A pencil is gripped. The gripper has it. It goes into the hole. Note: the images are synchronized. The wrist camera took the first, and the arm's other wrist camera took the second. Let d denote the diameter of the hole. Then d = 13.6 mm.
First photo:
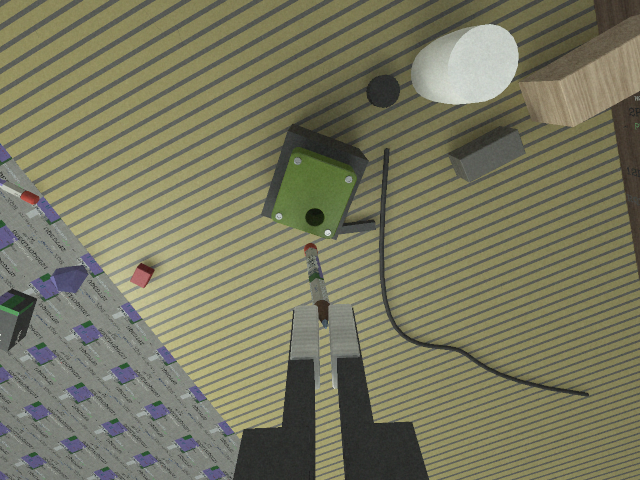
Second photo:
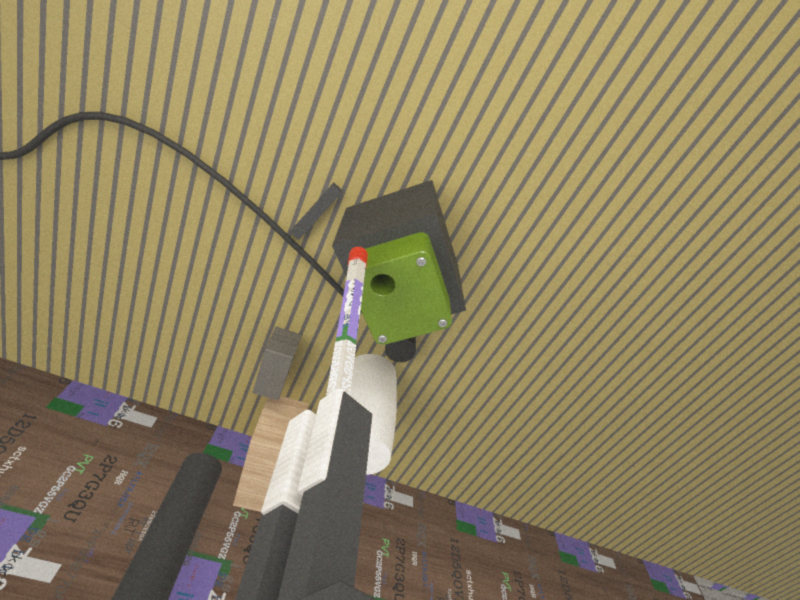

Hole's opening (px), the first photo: [315, 217]
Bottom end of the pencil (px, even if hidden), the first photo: [310, 248]
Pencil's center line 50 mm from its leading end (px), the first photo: [315, 273]
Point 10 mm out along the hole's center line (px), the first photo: [315, 222]
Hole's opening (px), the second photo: [382, 285]
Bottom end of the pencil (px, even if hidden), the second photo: [358, 253]
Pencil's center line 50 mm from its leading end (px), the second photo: [349, 317]
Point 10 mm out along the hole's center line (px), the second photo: [381, 294]
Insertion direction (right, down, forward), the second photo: [0.02, -0.54, 0.84]
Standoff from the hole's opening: 2.8 mm
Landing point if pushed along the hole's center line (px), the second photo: [359, 251]
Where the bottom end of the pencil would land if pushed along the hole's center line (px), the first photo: [310, 247]
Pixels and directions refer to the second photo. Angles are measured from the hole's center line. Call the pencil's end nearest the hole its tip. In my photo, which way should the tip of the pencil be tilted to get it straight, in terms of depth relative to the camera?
Away from the camera
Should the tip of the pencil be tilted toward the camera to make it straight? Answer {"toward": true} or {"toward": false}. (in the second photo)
{"toward": false}
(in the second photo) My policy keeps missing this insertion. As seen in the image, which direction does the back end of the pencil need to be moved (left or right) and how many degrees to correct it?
Left, 2 degrees
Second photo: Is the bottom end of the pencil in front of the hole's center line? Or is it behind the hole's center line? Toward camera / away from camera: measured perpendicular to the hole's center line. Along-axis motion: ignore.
In front
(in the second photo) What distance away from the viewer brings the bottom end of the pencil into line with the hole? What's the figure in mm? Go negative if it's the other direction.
17.8
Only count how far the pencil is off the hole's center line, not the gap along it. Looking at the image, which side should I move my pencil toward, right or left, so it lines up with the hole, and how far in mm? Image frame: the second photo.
Right, 15.5 mm
